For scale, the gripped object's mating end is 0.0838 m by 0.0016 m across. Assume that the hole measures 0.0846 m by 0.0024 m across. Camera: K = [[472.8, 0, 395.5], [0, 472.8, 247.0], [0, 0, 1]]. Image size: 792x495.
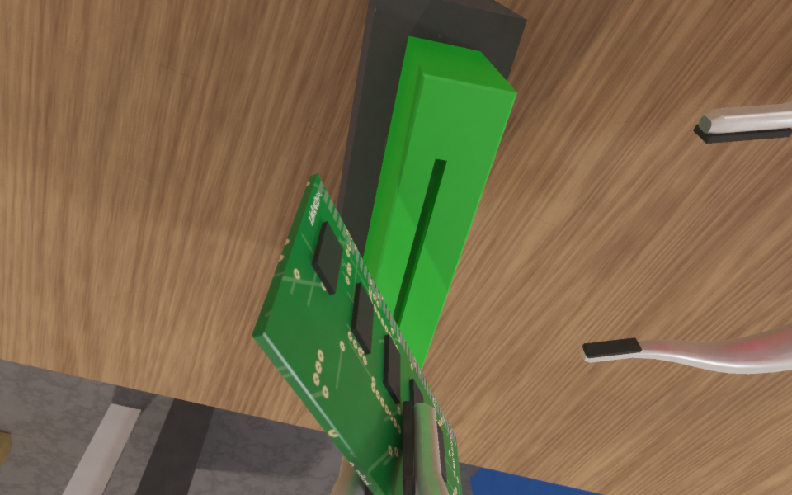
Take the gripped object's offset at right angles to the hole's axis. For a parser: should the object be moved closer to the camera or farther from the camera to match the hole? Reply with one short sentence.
It should be moved farther from the camera.
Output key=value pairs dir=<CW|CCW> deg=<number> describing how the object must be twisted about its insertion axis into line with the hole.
dir=CW deg=33
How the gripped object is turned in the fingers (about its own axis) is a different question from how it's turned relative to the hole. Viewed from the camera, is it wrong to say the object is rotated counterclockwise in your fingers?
No
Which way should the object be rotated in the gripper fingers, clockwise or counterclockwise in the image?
Clockwise
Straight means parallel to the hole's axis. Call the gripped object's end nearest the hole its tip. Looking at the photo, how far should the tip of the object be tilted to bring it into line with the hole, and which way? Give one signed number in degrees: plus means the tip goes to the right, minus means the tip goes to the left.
-3°
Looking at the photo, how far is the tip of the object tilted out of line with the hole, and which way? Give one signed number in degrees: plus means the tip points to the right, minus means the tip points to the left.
3°
